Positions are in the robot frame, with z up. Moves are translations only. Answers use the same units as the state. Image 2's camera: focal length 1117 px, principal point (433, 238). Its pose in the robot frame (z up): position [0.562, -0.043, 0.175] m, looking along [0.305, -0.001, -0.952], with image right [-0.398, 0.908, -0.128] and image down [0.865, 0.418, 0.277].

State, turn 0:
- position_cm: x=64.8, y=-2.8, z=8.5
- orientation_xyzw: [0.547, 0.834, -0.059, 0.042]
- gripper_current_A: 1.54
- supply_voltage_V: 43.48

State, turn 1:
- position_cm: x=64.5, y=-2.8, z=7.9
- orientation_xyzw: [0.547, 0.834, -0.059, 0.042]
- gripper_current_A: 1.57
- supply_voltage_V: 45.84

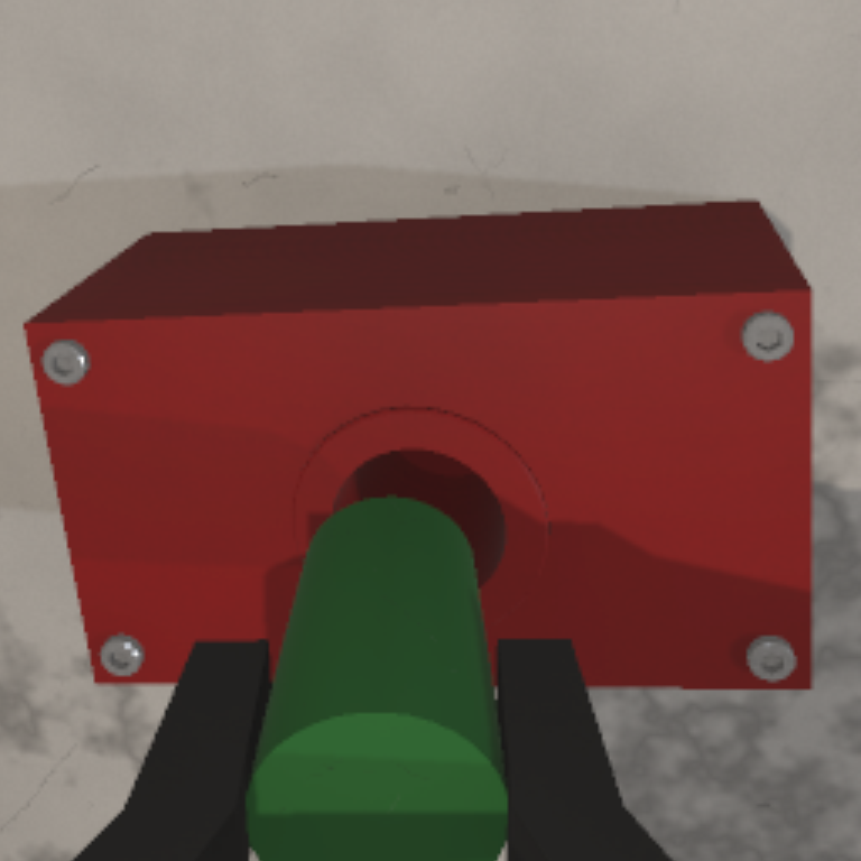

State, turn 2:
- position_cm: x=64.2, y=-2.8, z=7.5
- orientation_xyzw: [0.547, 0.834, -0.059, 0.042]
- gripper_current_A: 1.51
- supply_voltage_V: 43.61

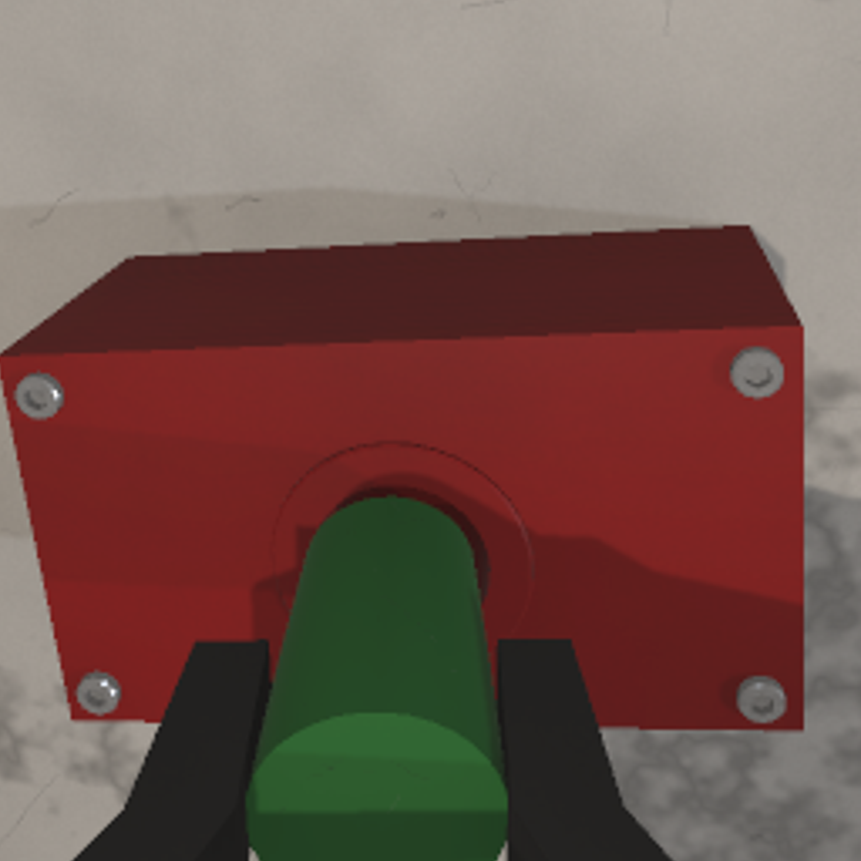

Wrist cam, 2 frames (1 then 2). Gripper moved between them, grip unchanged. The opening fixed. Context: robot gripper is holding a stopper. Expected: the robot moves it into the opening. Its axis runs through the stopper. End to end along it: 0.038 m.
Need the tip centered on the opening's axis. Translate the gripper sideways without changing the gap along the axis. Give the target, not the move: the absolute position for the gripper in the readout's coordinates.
x=64.6, y=-2.6, z=7.5

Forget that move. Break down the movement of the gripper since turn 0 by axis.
x=-0.6, y=0.0, z=-1.0
